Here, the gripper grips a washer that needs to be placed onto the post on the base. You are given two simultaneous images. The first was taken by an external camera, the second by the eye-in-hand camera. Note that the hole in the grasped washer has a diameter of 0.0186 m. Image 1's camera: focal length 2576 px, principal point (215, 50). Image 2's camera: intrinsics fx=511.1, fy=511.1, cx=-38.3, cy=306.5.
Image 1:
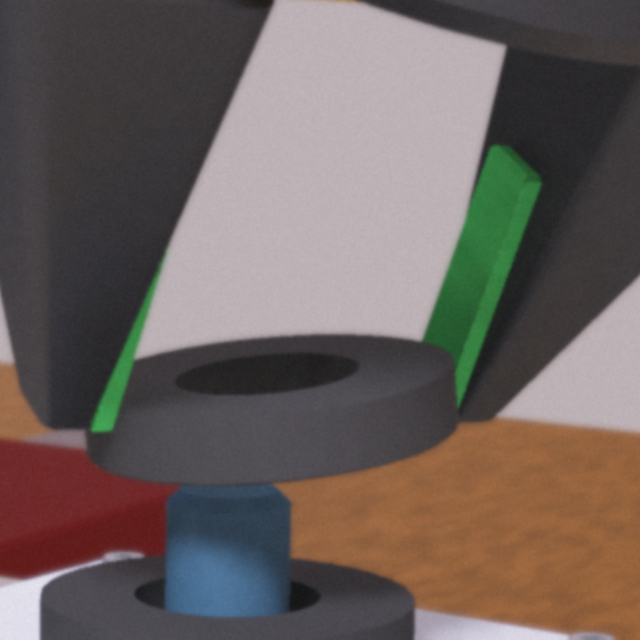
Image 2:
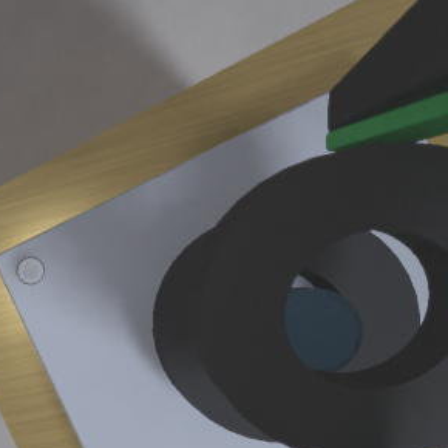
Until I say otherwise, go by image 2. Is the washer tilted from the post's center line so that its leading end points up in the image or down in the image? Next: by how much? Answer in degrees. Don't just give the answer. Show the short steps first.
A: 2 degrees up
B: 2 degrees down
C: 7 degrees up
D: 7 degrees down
Leading end at (343, 302)
10 mm back along its center line: (394, 317)
If it were straight, that would be at (394, 306)
The difference has a component of 11.3 px down in the image
At about 9.38 px/mm, that's 11.3 / 9.38 = 1.2 mm
Its rear end leans asin(1.2 / 10) = 7° that way, so its leading end points up in the image
So: C
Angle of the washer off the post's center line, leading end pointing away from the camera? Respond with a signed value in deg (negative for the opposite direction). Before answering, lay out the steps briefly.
Leading end at (343, 302)
10 mm back along its center line: (394, 317)
If it were straight, that would be at (394, 306)
The difference has a component of 2.4 px away from the camera
At about 10.54 px/mm, that's 2.4 / 10.54 = 0.2 mm
Its rear end leans asin(0.2 / 10) = 1° that way, so its leading end points towards the camera
So: -1
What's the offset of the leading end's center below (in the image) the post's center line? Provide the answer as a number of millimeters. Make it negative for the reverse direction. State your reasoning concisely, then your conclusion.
Leading end at (343, 302), post at (317, 333)
Gap along the axis ≈ 5.0 mm
Pushed straight on, it lands at (323, 300)
Its miss has a component of 33.6 px up in the image
Scale that way ≈ 7.37 px/mm
Offset = 33.6 / 7.37 = 4.6 mm
So: -4.6
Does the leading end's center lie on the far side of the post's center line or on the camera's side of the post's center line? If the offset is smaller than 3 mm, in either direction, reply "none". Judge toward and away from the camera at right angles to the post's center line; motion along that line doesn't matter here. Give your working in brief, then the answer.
Image 2: leading end at (343, 302), post at (317, 333)
Image 1: leading end at (272, 437), post at (229, 488)
Let g be the gap along the axis, d the offset away from image 2's camera, and s the offset downward in image 2
s ≈ -4.6 mm
In image 2 it looks 1.8 mm out along the axis: 0.42 g + 0.91 d + 0.06 s = 1.8
In image 1 it looks 5.2 mm out along the axis: 0.98 g - 0.18 d - 0.07 s = 5.2
Solving: g = 5.0 mm, d = 0.0 mm
So: none
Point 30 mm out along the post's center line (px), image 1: (234, 187)
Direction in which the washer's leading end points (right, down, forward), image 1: [0.09, 0.99, 0.09]
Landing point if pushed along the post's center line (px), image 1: (271, 486)
